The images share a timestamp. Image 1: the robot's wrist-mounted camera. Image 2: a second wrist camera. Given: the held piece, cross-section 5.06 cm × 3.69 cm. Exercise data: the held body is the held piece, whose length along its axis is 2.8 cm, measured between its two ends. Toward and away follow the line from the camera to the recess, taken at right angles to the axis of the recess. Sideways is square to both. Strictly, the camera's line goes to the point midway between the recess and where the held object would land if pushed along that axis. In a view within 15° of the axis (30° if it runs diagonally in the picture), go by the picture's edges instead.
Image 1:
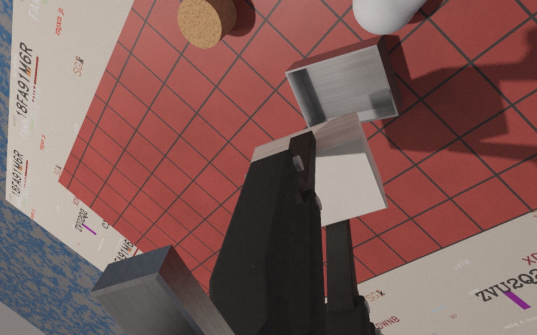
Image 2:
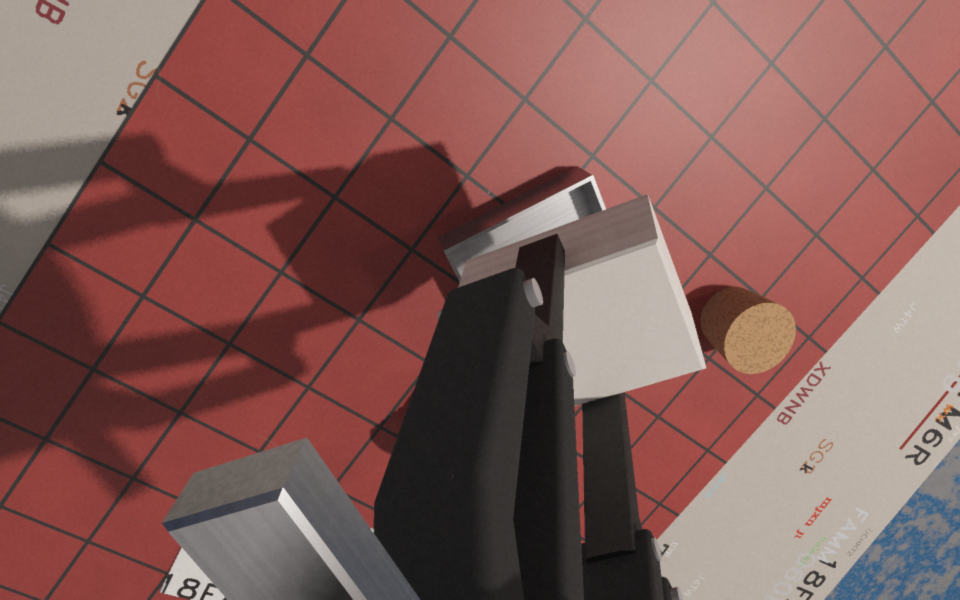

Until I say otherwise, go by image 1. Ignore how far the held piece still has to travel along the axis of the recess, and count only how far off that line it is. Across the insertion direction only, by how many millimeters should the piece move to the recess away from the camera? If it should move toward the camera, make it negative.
-8.8 mm
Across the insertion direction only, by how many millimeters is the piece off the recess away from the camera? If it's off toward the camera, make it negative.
+8.8 mm
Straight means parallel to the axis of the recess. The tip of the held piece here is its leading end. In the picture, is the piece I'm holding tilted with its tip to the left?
Yes
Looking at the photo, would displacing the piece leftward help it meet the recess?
Yes
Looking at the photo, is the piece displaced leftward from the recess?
No
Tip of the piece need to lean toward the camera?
Yes
